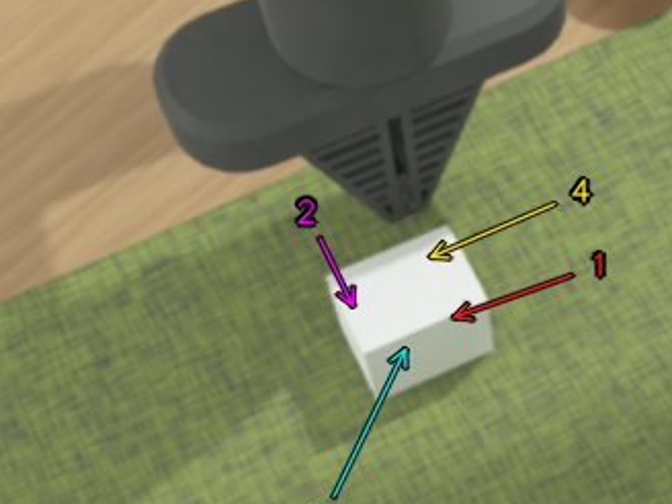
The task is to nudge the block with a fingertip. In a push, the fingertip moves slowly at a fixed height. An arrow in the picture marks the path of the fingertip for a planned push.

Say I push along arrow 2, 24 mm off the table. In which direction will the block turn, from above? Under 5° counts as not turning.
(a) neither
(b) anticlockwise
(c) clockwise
b
